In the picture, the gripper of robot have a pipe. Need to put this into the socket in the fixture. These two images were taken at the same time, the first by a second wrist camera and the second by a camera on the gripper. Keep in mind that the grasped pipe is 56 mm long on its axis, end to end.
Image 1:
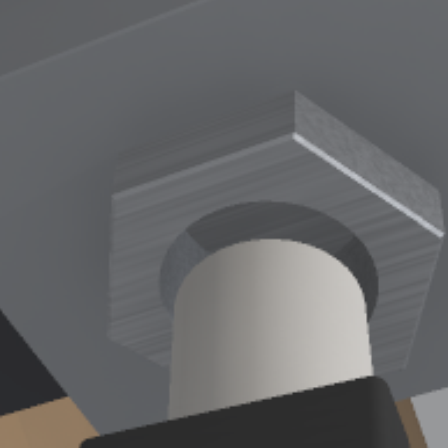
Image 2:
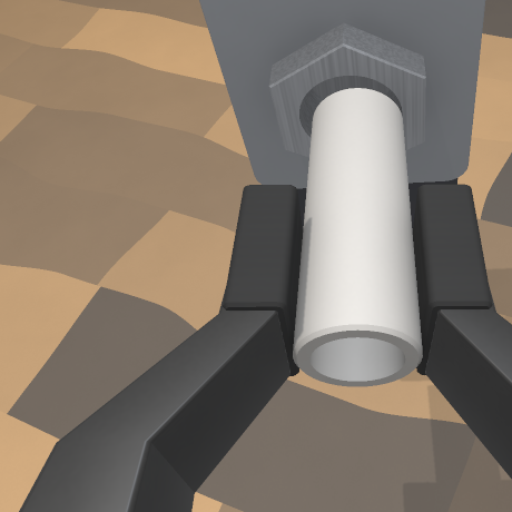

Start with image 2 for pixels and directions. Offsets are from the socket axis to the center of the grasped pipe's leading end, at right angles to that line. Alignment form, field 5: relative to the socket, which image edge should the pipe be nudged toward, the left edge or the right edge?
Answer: Left edge

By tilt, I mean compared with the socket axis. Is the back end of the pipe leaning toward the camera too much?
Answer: Yes

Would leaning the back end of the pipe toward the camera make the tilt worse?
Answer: Yes

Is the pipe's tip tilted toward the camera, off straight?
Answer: No.
